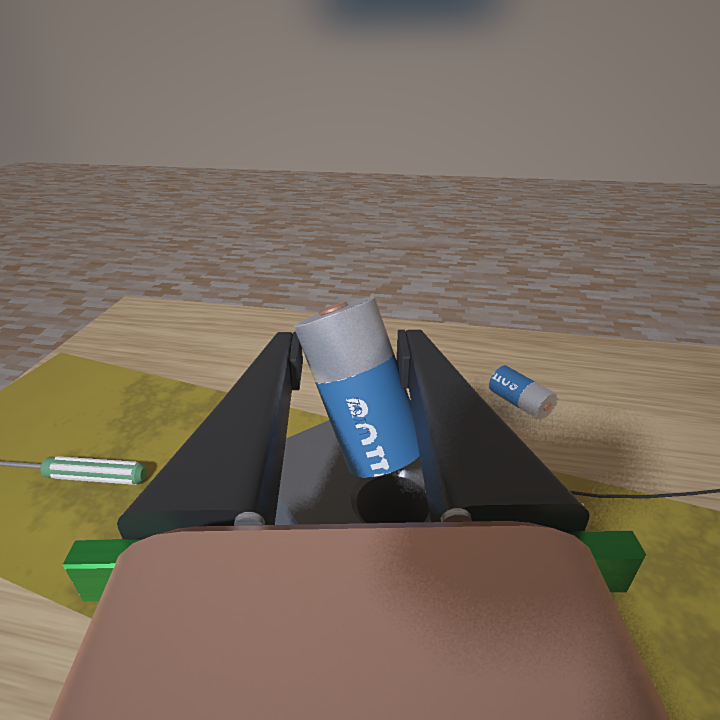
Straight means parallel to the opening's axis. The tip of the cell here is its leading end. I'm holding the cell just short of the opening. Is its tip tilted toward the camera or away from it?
Toward the camera.
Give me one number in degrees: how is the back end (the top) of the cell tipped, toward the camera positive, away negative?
-20°
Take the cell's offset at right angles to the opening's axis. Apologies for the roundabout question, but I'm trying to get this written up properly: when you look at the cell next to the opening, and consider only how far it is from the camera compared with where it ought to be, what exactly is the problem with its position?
It's too close to the camera
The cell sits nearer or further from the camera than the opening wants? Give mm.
Nearer, 5.8 mm.
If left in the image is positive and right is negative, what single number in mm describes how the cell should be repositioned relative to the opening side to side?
-2.8 mm
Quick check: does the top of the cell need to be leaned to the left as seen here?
No.
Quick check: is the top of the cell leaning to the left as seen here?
Yes.
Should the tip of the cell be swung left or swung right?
It should be swung left.
